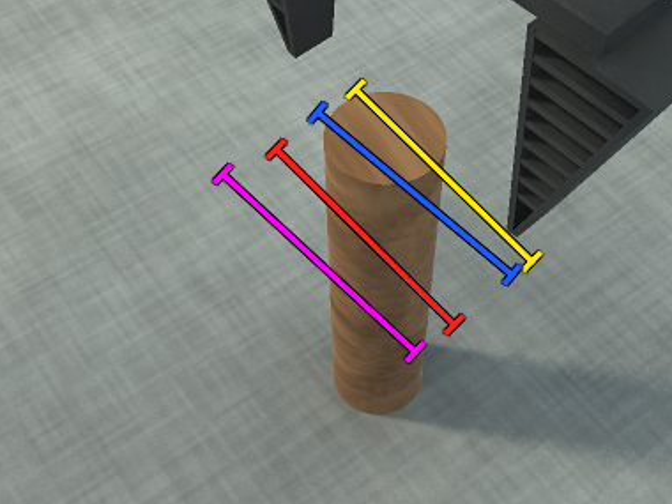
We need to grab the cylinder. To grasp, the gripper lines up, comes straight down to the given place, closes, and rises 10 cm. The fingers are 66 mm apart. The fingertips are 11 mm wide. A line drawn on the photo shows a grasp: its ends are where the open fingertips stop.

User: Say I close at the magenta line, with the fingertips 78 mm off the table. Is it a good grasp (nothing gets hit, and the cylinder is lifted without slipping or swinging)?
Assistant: No.
